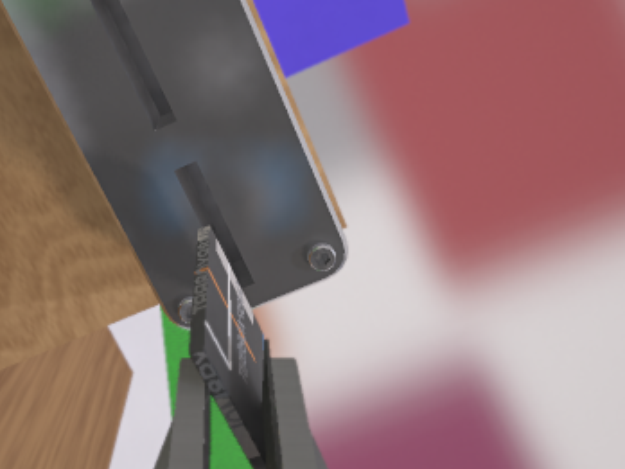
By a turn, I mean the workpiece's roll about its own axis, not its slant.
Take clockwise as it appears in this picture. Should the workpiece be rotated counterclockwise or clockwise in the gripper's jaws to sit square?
clockwise
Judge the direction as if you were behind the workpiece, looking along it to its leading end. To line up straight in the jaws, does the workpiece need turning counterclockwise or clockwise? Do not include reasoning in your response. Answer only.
clockwise
